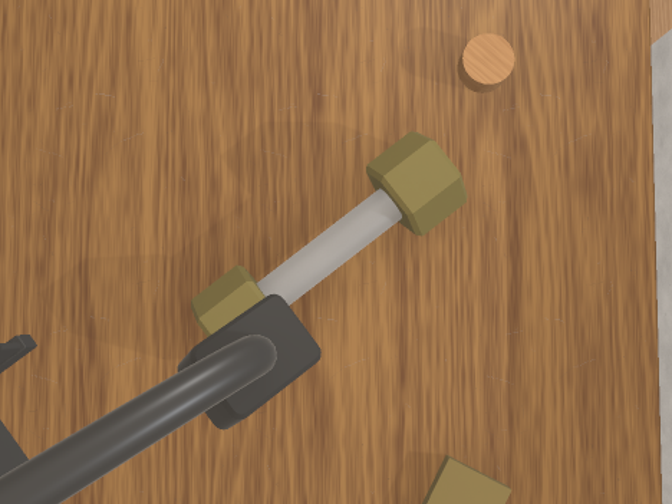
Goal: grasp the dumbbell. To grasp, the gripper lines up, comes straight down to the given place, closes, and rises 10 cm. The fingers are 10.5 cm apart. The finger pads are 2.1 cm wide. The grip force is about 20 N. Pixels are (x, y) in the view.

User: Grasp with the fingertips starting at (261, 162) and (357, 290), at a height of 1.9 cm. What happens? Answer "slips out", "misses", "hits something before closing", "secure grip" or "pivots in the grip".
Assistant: secure grip
